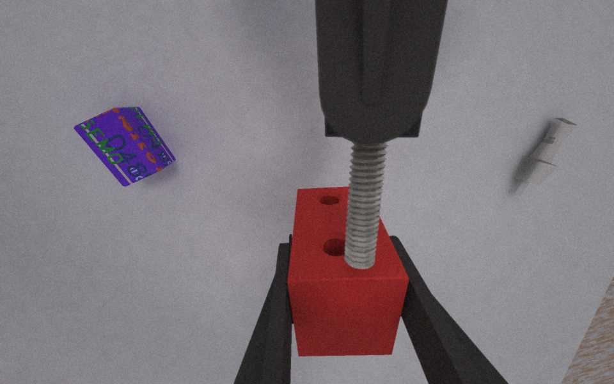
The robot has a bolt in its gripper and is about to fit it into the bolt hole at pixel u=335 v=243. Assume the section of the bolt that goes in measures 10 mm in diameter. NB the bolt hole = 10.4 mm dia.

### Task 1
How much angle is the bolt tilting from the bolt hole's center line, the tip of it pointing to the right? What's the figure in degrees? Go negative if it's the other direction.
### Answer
-2

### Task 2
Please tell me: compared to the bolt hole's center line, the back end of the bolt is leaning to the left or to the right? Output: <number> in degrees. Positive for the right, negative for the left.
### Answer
2

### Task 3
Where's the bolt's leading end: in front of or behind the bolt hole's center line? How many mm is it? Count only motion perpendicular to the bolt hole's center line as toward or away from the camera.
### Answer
12.9 mm in front

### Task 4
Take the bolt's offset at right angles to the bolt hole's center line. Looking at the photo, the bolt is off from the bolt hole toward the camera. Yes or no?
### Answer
Yes

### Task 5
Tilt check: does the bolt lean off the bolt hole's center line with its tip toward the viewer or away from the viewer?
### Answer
Toward

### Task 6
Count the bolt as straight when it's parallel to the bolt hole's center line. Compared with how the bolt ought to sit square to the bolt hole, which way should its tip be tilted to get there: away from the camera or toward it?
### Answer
Away from the camera
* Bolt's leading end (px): (359, 260)
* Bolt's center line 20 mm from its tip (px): (364, 203)
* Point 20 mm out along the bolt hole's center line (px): (336, 200)
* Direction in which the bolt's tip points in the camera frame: [0.00, 0.94, 0.33]
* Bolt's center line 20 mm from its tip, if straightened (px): (362, 208)
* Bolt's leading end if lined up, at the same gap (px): (336, 233)
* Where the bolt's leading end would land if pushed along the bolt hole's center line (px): (358, 271)
